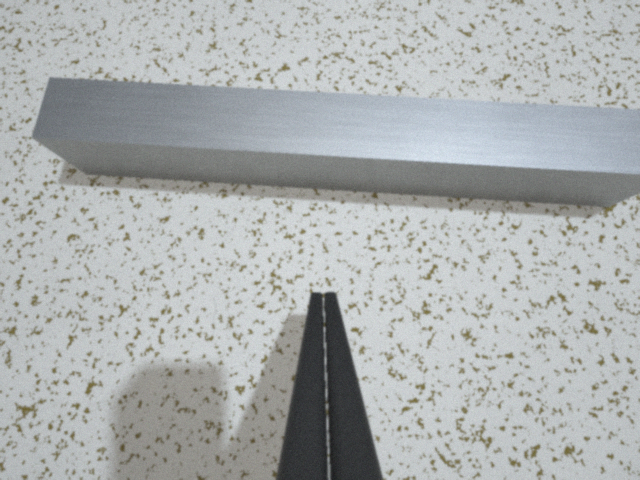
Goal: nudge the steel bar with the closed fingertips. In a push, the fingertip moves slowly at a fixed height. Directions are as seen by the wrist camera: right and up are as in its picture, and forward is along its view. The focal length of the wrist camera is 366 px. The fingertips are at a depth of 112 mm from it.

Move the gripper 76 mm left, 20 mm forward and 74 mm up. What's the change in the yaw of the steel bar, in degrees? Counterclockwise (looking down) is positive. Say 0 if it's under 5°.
-12

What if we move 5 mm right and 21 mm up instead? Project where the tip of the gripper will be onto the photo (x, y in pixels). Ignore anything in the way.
[339, 244]

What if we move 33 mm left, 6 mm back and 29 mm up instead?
[210, 215]

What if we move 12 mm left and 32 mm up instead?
[283, 208]
